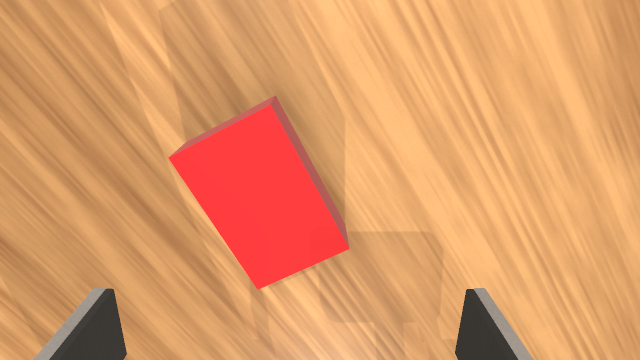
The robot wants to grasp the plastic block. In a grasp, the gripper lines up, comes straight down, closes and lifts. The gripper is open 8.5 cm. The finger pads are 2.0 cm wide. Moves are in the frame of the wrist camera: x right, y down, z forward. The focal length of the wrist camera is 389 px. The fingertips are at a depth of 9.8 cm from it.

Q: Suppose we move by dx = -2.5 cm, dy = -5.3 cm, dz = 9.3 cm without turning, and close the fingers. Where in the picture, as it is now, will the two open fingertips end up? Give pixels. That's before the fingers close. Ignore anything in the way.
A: (167, 142) and (342, 144)

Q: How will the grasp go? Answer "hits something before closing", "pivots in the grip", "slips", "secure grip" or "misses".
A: secure grip

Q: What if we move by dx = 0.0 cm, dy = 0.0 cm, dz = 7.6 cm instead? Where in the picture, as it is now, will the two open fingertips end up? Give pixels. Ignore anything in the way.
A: (208, 259) and (399, 260)

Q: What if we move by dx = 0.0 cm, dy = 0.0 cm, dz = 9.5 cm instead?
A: (220, 251) and (391, 251)

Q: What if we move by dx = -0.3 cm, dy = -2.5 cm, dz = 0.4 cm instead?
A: (118, 220) and (443, 222)

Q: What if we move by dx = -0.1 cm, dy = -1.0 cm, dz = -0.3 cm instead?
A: (109, 282) and (457, 283)
